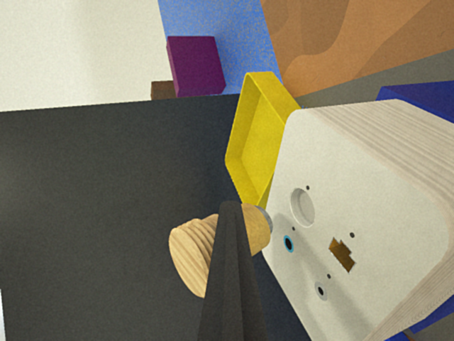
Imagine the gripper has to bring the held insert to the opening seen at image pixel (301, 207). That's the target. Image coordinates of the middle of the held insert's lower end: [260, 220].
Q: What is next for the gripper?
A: Swing the held insert's rear end 11.9° toward the top of the picture and 14.3° to the far side, pivoting on its leading end. Move the held insert 1 mm toward the top of the picture and 18 mm to the near side. Then push it straight in.
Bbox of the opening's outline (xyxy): [289, 188, 314, 226]
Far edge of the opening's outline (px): [291, 210]
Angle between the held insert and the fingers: 49.0°
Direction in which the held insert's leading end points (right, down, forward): [0.76, -0.29, 0.59]
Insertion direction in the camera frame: [0.93, -0.17, 0.34]
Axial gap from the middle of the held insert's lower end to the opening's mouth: 14 mm
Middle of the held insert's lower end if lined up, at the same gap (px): [275, 214]
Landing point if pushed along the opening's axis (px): [283, 214]
